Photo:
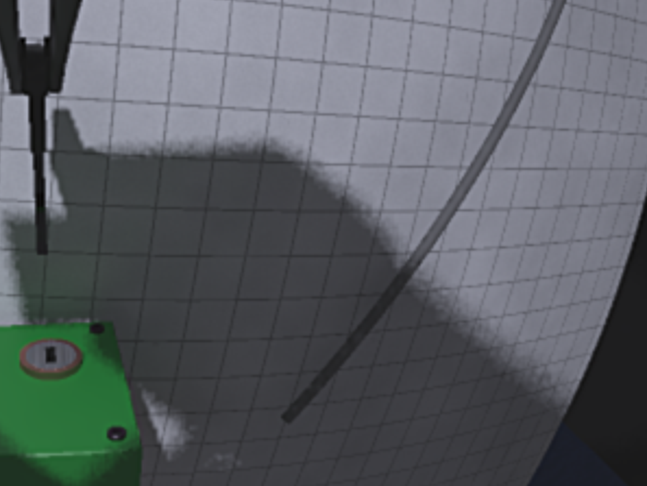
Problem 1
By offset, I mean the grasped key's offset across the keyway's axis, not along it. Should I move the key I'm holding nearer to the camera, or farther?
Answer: I should move it farther.
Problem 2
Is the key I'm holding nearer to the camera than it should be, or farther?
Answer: It's nearer than it should be.
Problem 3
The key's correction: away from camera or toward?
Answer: Away from the camera.
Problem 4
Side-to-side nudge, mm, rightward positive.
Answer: 1.4 mm
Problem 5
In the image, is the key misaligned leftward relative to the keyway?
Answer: Yes
